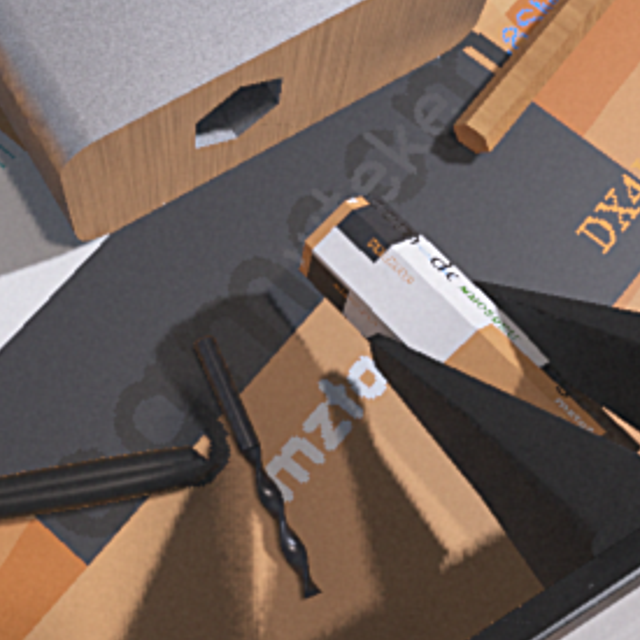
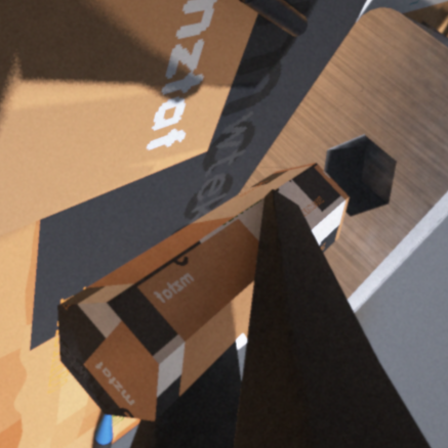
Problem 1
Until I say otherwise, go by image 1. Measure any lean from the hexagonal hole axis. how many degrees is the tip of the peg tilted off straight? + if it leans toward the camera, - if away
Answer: -5°

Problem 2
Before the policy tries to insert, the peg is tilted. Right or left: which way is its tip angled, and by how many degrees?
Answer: Left, 11 degrees

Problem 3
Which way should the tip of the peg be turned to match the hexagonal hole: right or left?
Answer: Right

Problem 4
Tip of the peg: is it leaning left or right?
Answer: Left.

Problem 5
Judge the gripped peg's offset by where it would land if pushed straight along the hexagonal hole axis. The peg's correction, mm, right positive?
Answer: -3.4 mm

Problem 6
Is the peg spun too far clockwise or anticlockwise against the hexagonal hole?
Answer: clockwise

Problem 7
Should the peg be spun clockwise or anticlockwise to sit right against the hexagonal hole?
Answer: anticlockwise

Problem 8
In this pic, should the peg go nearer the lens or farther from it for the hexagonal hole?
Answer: Farther

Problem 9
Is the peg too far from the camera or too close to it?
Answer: Too close to the camera, by 1.9 mm.
